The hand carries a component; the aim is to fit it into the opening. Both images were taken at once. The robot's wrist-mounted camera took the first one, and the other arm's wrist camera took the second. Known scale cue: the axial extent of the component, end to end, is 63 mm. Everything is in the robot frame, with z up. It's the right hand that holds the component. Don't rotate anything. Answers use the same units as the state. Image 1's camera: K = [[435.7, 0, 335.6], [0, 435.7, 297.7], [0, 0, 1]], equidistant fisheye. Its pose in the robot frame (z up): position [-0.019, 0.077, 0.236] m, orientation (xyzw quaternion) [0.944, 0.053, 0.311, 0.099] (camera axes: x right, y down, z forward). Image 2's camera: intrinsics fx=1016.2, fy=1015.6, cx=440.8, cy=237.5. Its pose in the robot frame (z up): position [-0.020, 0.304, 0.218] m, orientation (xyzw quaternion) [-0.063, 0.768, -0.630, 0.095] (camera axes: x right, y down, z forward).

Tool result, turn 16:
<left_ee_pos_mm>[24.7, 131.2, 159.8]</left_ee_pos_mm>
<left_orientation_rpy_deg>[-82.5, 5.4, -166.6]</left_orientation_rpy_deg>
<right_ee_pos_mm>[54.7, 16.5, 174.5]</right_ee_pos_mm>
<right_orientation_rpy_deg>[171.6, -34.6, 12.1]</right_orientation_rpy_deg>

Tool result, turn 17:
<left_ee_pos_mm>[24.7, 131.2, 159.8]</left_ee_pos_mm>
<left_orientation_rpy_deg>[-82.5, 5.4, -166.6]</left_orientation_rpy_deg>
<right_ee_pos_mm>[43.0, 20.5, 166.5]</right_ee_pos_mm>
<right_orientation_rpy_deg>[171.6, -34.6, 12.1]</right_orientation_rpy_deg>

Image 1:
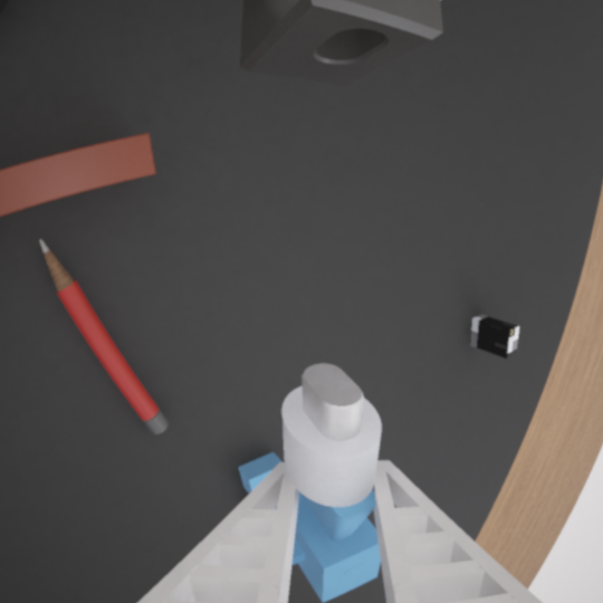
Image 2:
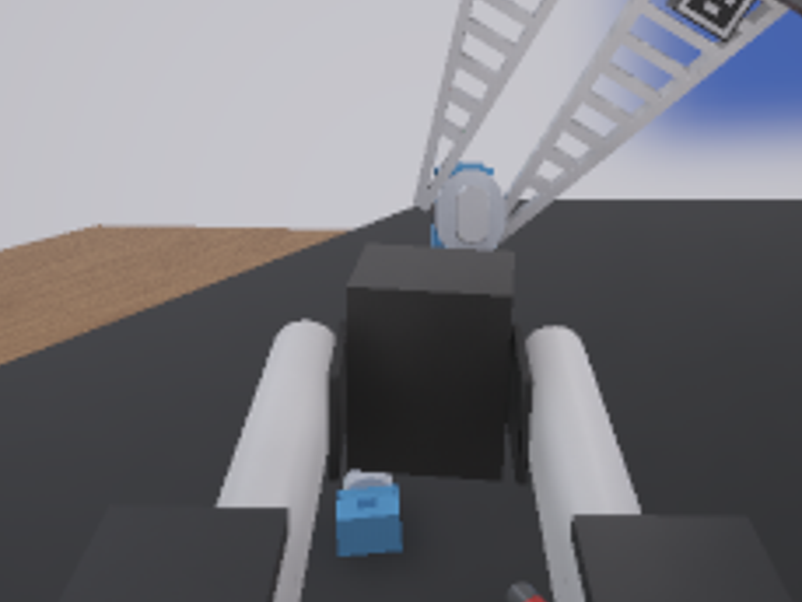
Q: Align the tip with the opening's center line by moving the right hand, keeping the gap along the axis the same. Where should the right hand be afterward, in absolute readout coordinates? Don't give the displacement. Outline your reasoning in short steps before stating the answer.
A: Now at [43.0, 20.5, 166.5]
Move by [4.8, 0.7, 0.5]
x: 43.0 + 4.8 = 47.8
y: 20.5 + 0.7 = 21.2
z: 166.5 + 0.5 = 167.0
=> [47.8, 21.2, 167.0]
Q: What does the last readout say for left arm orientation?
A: [-82.5, 5.4, -166.6]
